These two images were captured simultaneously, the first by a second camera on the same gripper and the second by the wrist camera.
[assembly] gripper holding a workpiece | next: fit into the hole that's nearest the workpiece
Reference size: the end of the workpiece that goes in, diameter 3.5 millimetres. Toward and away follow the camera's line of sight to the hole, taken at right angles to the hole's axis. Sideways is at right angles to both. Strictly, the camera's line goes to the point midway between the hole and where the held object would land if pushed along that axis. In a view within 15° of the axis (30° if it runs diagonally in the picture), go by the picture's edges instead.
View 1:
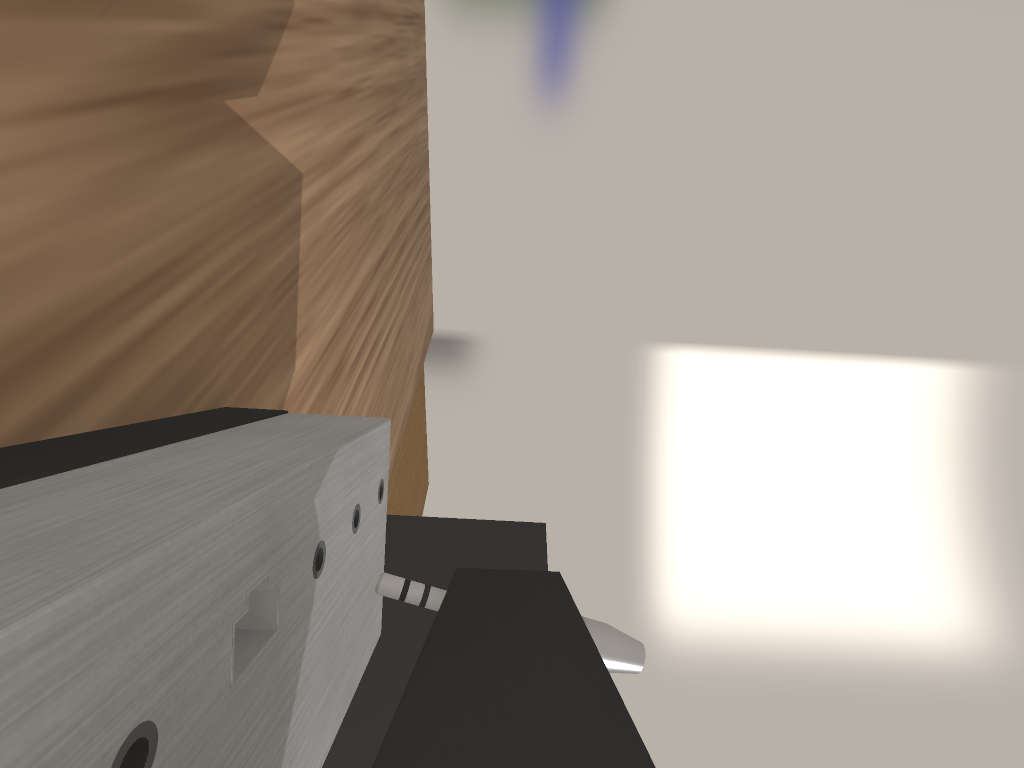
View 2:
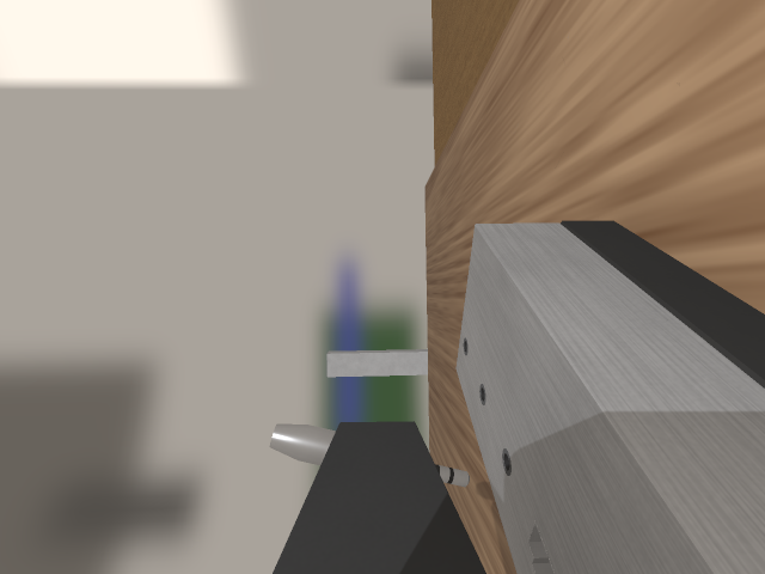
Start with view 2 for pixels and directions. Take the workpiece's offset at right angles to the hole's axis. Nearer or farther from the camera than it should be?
nearer

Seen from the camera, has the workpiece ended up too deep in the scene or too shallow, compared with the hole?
Too shallow

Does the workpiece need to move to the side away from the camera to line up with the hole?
Yes

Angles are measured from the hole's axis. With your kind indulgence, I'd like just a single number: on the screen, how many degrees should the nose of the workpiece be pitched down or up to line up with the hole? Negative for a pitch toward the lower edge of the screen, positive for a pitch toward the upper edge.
+13°

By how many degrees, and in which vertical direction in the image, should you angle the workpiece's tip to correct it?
13° up

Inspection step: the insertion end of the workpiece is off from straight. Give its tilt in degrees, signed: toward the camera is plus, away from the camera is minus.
-11°

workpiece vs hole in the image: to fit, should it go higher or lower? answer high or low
high
